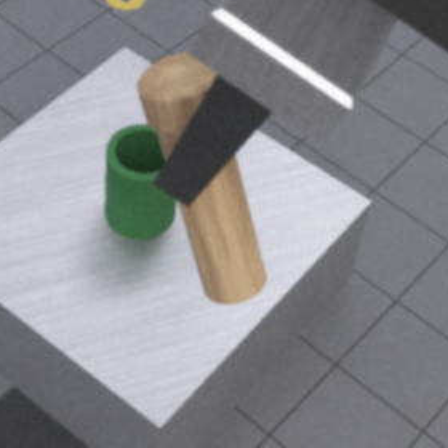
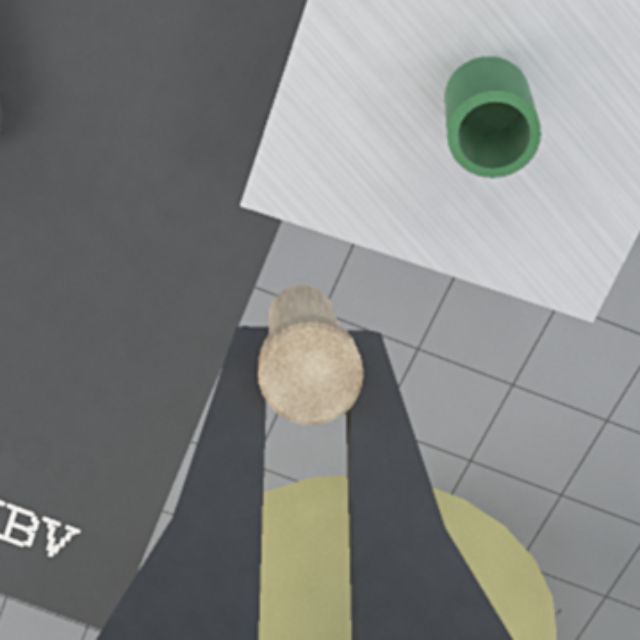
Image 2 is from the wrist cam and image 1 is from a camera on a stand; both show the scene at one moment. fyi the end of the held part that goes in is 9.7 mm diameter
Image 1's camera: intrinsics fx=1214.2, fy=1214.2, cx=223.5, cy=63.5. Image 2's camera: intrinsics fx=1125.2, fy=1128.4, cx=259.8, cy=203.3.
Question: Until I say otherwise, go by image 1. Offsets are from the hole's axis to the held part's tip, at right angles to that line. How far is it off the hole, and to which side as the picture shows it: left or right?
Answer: 16.7 mm to the right
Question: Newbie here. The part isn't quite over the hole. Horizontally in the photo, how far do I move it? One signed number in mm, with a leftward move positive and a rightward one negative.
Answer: +16.7 mm
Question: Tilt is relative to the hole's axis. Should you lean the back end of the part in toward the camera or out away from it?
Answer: toward
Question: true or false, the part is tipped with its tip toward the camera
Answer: true
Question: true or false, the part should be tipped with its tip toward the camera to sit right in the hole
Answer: false
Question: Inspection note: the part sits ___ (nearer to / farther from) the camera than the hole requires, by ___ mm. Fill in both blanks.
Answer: Nearer to, 32.6 mm
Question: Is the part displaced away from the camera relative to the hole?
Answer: No
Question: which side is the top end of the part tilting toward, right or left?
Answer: left
